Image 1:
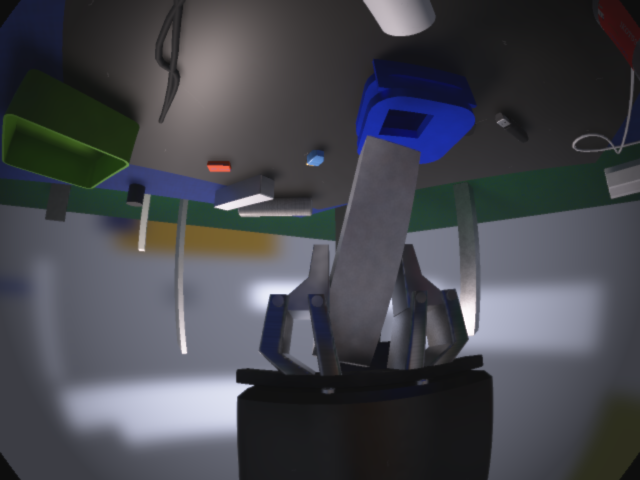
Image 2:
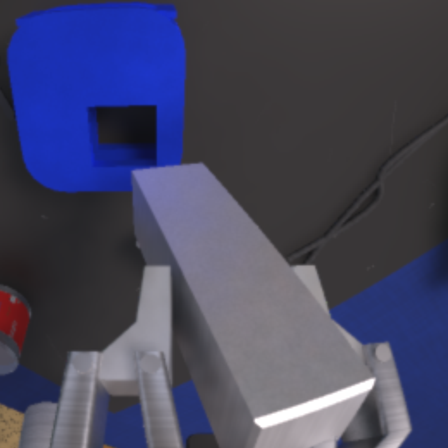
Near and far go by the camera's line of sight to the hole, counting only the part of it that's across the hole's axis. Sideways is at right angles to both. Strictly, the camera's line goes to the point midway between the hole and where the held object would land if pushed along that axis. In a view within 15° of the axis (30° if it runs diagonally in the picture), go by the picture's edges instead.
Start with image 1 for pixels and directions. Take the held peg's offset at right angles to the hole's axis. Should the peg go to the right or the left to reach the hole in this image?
The right
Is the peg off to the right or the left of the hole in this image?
The left
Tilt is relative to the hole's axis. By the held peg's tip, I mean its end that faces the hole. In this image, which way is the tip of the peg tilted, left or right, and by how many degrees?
Right, 15.0 degrees
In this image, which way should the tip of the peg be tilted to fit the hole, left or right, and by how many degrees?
Left, 15.0 degrees
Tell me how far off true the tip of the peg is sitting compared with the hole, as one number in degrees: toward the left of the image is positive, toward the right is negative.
-15.0°
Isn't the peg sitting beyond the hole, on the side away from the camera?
No
